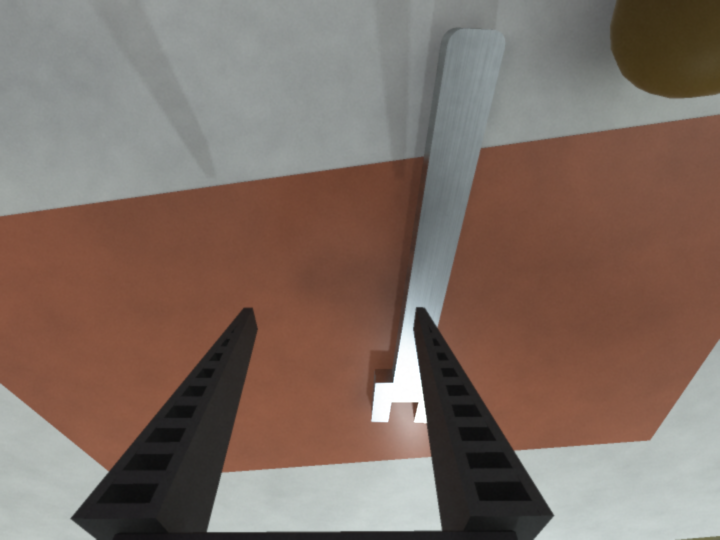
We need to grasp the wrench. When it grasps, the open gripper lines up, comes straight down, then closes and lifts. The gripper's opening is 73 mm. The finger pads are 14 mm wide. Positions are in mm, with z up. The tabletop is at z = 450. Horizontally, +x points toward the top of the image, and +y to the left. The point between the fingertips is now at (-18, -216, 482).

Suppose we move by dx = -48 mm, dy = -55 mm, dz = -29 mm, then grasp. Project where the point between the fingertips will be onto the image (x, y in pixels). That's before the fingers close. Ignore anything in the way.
(431, 341)

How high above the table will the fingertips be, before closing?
4 mm

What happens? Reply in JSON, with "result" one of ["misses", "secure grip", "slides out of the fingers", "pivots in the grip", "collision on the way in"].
{"result": "secure grip"}

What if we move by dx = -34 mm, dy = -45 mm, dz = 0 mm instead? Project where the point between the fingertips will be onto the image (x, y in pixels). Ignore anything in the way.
(424, 365)

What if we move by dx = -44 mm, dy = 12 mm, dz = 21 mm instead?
(312, 413)

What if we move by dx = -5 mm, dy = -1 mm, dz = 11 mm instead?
(336, 344)
